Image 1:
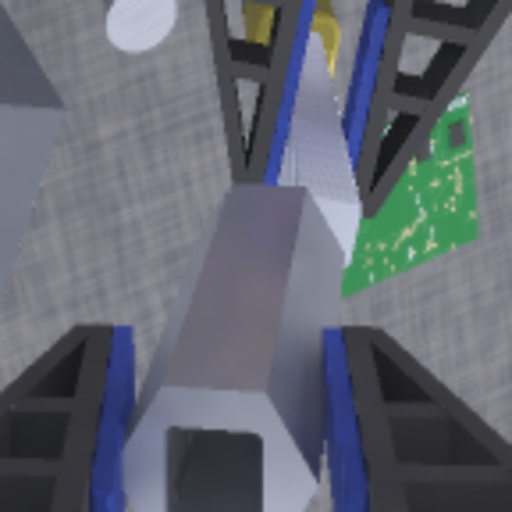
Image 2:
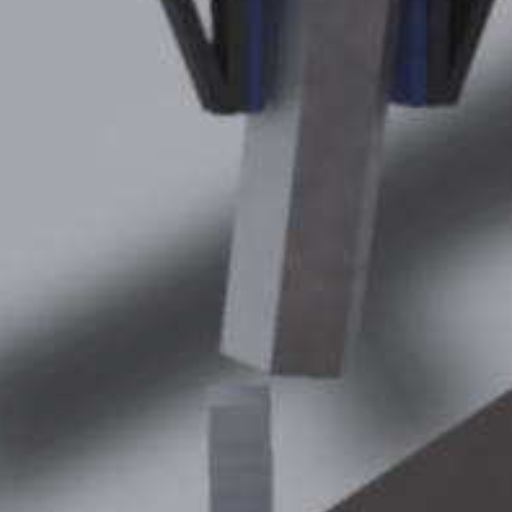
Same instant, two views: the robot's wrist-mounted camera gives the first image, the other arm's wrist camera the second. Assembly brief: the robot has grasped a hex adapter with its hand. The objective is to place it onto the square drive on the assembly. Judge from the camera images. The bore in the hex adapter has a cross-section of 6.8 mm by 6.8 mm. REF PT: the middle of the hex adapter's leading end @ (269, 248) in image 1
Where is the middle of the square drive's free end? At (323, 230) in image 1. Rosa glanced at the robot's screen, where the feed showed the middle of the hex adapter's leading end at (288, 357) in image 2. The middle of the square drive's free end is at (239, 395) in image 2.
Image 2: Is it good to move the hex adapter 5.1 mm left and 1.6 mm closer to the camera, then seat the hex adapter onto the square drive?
No. Tilt the hex adapter's tail end 7 deg left, pivoting on its leading end. Twist it 12 deg clockwise, as seen from its tail end. Then make that move, and guide it straight on.
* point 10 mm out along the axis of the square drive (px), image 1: (330, 274)
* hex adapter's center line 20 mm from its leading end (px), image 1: (247, 340)
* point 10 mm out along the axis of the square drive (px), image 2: (237, 299)
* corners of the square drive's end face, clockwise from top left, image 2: (208, 385), (269, 384), (271, 405), (206, 406)
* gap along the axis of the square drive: 3.4 mm
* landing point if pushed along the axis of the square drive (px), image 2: (289, 389)
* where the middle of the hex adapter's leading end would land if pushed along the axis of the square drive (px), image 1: (268, 233)
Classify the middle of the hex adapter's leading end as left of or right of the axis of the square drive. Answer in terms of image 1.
left
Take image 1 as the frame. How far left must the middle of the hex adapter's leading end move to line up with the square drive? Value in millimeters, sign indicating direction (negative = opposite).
-5.3
